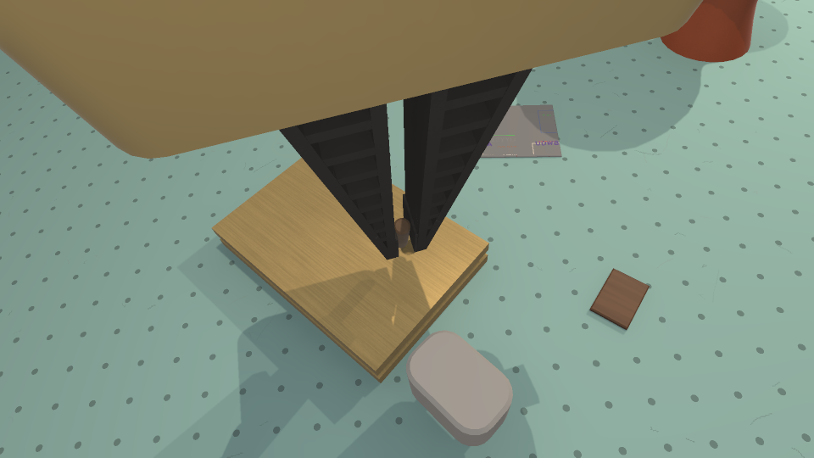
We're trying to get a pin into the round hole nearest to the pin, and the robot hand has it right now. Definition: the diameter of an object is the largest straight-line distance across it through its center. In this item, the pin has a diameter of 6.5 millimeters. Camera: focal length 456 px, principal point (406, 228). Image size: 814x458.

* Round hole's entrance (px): (409, 246)
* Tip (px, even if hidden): (400, 241)
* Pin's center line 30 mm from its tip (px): (401, 229)
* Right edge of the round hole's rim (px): (417, 244)
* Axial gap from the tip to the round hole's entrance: 14.2 mm
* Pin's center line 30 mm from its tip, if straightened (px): (393, 199)
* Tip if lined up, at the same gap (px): (406, 229)
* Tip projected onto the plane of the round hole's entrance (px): (403, 257)
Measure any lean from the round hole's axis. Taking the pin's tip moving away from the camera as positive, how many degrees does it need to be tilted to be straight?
-26°
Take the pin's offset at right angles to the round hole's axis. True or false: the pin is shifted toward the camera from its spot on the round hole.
True
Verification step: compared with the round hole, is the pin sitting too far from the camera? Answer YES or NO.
NO
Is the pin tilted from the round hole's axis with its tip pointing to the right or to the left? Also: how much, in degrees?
Left, 3°
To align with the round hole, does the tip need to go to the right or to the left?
Right
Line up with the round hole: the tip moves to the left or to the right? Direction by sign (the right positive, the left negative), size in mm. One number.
3.6
